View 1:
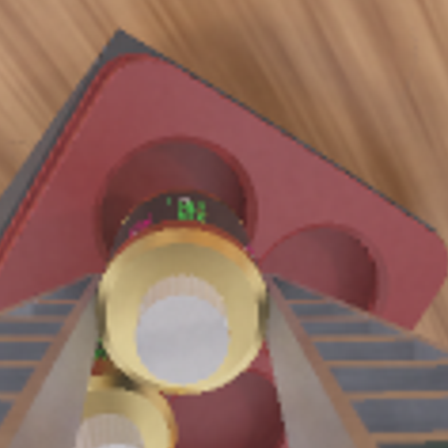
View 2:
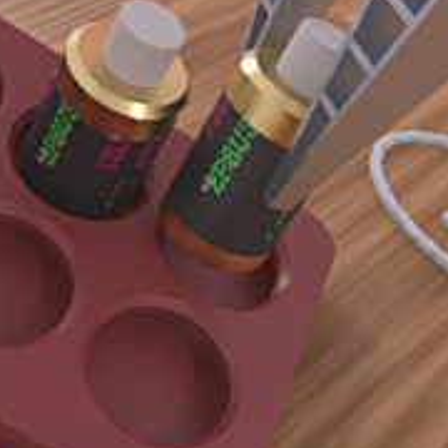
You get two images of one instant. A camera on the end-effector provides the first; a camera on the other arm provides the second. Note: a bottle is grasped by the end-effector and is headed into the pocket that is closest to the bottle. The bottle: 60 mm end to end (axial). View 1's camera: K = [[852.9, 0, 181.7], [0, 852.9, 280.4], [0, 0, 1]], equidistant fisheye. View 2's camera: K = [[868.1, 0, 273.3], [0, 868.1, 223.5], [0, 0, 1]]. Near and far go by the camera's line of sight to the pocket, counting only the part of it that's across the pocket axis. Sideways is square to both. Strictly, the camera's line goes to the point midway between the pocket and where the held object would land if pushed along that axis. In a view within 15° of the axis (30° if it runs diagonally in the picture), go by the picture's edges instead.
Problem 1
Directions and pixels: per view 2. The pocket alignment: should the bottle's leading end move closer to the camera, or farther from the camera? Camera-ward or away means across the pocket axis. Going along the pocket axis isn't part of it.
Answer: Farther

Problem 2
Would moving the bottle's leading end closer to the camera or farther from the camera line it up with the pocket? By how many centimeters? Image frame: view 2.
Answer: 0.43 cm farther

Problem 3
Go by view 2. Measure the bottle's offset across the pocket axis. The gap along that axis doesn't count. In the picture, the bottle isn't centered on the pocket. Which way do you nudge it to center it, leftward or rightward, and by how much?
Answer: Rightward, 4.9 mm

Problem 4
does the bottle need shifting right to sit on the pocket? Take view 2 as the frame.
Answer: yes

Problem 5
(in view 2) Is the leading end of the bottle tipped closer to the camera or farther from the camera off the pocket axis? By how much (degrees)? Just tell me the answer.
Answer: 13.0° closer

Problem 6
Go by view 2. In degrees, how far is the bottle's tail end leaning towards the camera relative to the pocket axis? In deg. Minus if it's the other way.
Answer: -13.0
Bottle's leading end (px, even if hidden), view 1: [182, 252]
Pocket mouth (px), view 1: [176, 218]
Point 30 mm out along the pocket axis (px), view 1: [209, 261]
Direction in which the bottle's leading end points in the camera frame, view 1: [0.00, -0.26, 0.96]
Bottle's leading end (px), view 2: [210, 234]
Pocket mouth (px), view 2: [225, 246]
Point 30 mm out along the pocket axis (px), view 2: [279, 175]
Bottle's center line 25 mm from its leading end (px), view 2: [257, 159]
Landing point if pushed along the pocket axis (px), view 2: [202, 244]
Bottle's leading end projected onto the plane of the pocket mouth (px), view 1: [177, 246]

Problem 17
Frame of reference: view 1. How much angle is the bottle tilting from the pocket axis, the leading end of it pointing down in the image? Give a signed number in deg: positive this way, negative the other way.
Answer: 5.1
